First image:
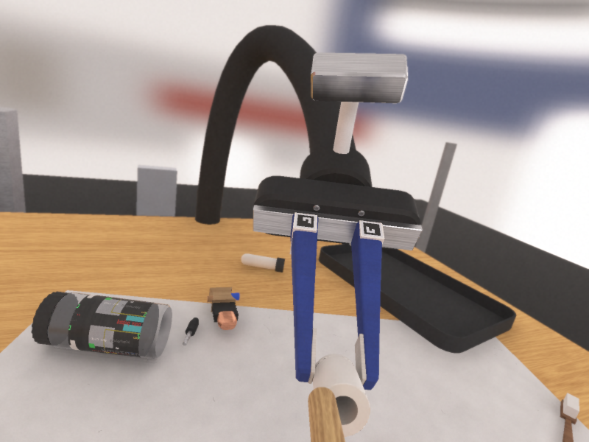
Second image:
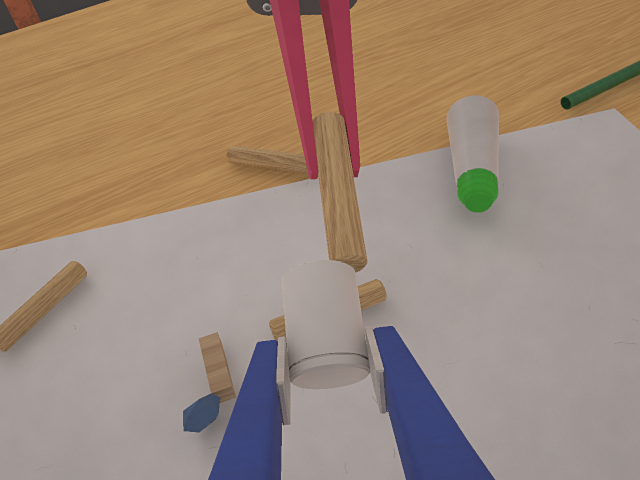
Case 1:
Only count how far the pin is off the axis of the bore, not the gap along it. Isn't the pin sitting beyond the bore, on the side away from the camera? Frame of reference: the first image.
No
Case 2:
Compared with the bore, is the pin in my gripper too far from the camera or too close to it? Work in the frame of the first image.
It's too close to the camera.
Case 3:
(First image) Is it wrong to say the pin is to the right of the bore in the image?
Yes
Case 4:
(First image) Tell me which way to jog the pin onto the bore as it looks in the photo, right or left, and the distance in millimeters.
Right, 9 millimeters
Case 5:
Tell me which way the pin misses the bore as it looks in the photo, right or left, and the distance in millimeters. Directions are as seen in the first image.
Left, 9 millimeters
